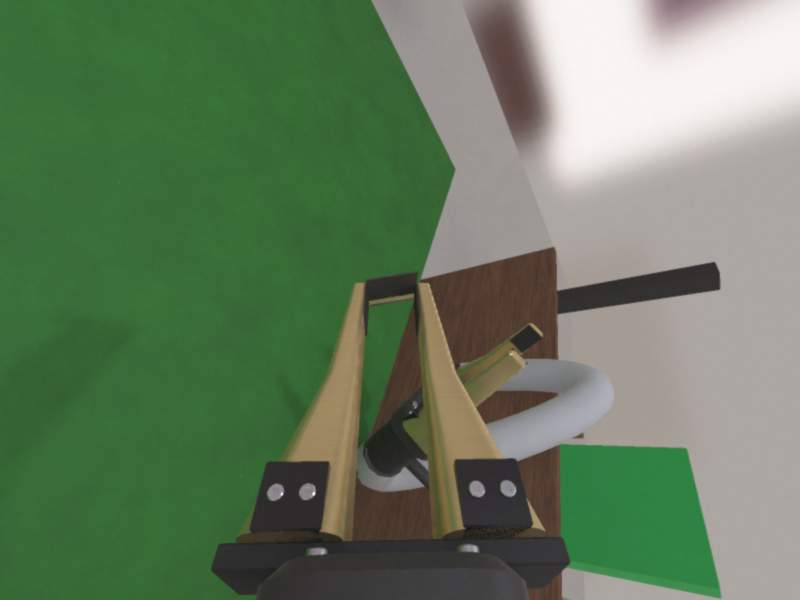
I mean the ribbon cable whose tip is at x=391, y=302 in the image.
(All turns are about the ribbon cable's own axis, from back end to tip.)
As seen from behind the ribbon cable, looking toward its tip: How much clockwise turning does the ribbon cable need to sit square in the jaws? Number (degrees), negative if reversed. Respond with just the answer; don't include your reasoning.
+10
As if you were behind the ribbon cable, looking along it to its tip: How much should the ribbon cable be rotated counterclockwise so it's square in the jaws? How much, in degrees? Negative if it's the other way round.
-10
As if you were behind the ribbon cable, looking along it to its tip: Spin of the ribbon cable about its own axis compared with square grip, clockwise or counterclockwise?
Counterclockwise
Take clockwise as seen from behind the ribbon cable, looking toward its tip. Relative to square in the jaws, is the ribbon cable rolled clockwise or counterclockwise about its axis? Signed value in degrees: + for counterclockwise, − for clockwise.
+10
